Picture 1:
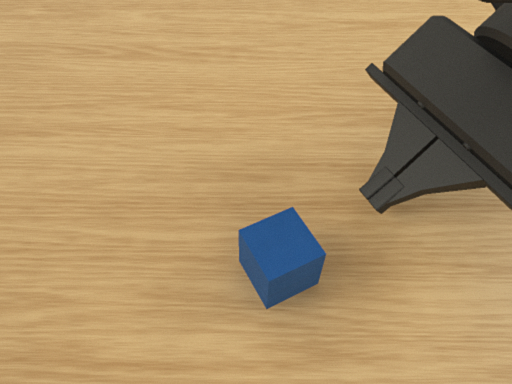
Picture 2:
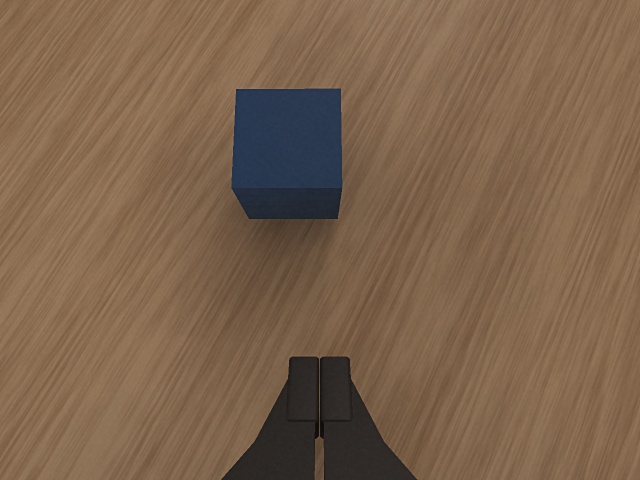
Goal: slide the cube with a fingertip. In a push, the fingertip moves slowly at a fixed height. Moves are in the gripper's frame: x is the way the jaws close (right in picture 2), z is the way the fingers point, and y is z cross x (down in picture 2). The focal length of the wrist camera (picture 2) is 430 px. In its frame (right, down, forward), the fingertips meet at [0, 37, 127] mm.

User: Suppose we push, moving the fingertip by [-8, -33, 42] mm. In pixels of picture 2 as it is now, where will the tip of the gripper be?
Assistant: [294, 194]

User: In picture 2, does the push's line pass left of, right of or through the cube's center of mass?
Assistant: Through it

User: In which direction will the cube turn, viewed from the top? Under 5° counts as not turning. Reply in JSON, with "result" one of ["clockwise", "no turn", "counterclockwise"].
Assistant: {"result": "no turn"}

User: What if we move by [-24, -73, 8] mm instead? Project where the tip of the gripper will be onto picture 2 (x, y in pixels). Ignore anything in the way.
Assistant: [204, 118]

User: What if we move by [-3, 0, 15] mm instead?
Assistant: [311, 326]
